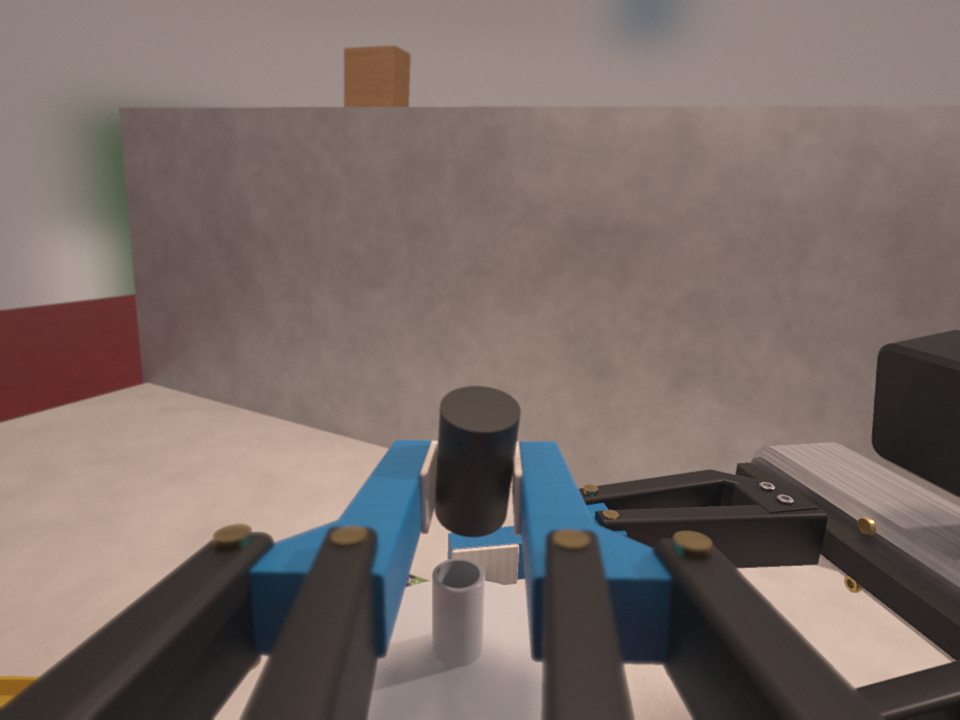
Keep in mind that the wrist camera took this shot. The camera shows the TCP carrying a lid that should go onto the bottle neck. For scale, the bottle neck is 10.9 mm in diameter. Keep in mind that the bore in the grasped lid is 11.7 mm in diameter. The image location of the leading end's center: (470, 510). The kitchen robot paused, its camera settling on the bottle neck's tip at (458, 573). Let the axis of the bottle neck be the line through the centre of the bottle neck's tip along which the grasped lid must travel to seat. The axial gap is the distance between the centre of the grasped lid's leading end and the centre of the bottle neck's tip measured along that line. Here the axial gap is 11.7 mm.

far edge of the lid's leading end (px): (471, 485)
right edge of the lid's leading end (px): (506, 512)
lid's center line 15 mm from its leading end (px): (476, 453)
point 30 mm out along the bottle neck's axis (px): (460, 439)
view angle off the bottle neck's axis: 53 degrees
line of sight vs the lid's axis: 46 degrees
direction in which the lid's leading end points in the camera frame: [-0.08, 0.88, 0.47]
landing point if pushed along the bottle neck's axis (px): (470, 559)
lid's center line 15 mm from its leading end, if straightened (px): (472, 444)
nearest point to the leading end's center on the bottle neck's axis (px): (459, 523)
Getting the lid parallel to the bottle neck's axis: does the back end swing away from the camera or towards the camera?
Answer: away
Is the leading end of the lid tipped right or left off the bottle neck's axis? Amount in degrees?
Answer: 3 degrees left
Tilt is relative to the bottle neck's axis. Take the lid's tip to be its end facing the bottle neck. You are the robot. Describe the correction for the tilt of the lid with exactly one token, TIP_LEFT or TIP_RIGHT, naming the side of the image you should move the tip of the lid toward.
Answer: TIP_RIGHT
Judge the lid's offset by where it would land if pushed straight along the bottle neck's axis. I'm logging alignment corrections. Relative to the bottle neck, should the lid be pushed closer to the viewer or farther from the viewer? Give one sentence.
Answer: It should be pushed closer to the viewer.
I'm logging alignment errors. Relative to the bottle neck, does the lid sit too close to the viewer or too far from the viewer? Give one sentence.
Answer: It sits too far from the viewer.
